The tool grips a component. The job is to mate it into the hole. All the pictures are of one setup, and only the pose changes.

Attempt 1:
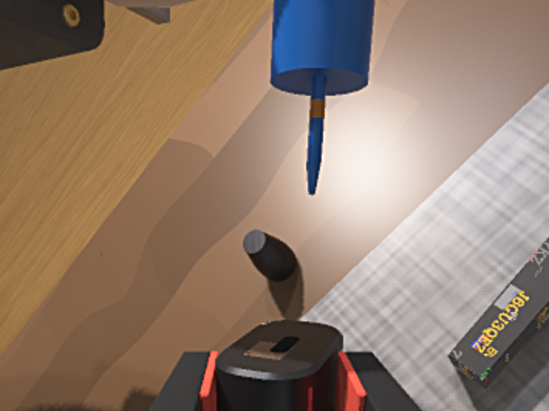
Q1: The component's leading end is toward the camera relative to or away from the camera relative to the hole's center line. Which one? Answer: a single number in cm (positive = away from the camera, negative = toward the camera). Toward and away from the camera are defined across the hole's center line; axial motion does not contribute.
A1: -0.14
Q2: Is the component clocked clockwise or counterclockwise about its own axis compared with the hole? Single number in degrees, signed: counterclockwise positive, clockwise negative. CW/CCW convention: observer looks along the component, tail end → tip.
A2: 19

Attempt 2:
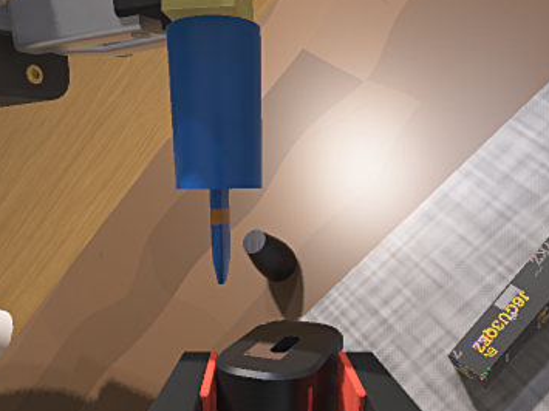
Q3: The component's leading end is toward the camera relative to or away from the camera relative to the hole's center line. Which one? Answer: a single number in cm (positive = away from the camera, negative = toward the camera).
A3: 0.53
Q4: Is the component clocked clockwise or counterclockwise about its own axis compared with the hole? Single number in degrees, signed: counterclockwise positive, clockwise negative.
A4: 15

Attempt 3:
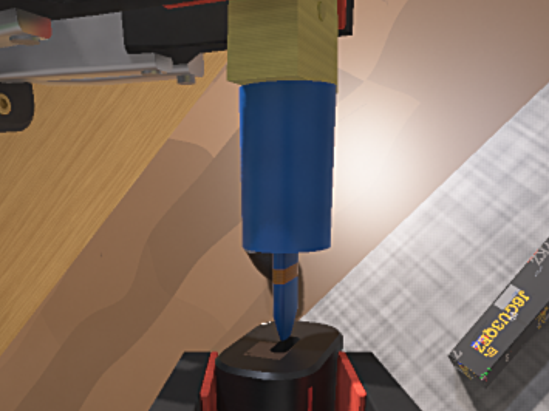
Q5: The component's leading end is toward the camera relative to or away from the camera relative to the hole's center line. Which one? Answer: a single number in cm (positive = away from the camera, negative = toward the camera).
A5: 0.00
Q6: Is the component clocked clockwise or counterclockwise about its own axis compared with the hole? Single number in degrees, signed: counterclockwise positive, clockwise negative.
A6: 0

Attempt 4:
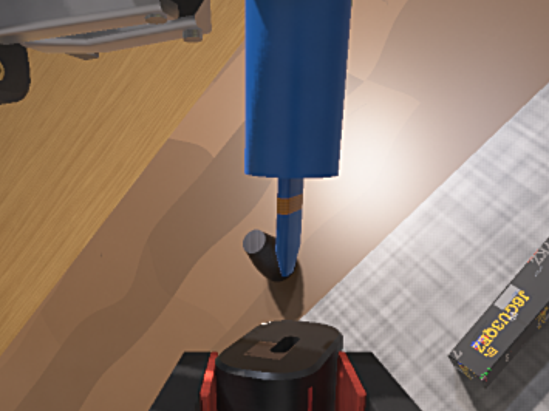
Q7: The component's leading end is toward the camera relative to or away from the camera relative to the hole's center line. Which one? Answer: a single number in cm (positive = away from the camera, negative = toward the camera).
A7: -0.01
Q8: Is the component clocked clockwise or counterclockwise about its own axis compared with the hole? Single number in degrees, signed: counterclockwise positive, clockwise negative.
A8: 0

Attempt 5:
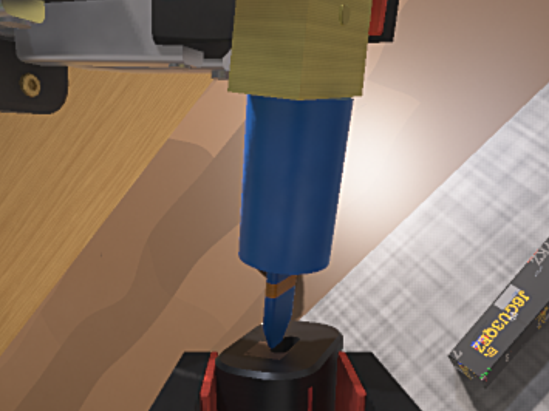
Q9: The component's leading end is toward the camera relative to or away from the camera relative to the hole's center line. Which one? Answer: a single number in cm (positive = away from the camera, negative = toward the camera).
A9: -0.07
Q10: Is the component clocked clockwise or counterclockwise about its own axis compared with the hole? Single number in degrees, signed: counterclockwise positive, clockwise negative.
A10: -8

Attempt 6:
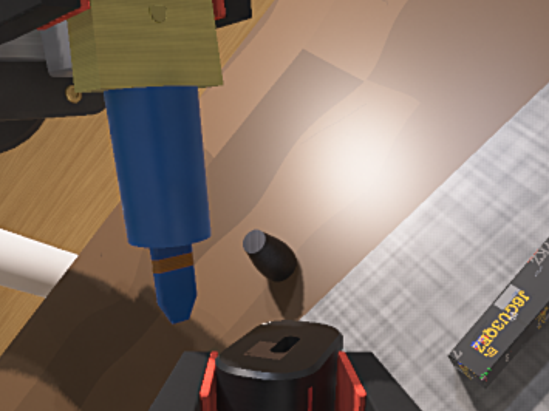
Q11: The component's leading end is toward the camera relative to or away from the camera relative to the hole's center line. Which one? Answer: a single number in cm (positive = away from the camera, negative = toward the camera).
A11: 1.00
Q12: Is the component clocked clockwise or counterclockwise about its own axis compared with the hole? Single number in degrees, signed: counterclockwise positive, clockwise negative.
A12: -29

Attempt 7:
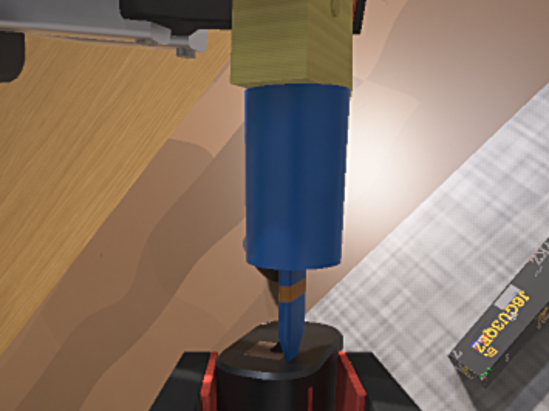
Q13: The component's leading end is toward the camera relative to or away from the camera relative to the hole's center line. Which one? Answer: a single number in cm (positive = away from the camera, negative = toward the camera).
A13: -0.73
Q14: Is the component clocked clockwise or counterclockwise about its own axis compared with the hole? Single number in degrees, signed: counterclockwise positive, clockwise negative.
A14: -2

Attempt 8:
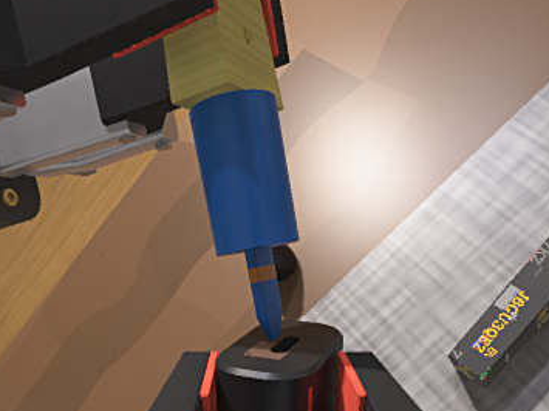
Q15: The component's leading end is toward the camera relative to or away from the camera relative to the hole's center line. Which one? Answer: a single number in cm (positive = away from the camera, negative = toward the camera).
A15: 0.06
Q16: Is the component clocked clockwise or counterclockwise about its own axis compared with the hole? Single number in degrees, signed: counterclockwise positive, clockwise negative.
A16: -2
